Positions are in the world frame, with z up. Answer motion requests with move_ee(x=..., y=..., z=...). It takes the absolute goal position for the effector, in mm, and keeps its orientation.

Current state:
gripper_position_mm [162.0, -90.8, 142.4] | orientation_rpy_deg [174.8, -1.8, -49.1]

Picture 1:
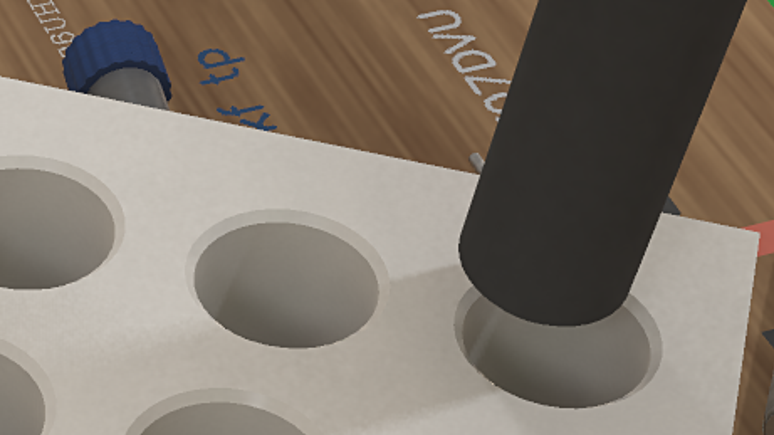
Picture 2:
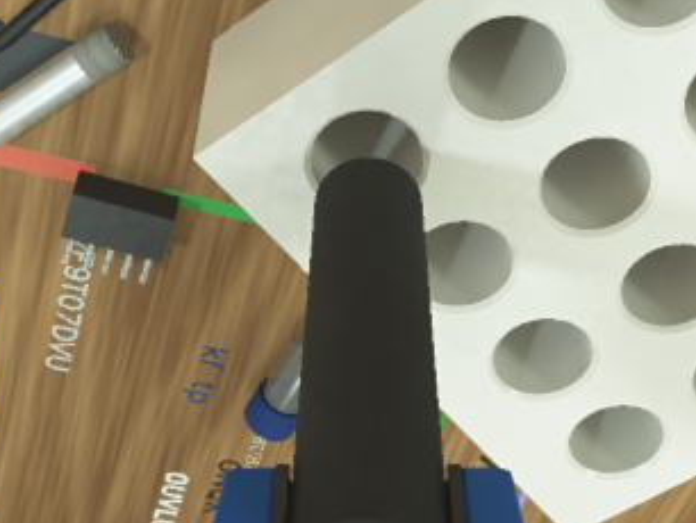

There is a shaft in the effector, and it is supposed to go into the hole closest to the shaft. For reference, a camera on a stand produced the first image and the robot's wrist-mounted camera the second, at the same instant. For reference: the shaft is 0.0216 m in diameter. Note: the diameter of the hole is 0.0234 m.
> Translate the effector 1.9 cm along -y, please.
move_ee(x=162.0, y=-109.8, z=142.4)
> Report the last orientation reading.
[174.8, -1.8, -49.1]
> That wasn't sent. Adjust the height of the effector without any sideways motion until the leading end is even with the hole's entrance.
move_ee(x=162.0, y=-90.8, z=135.5)
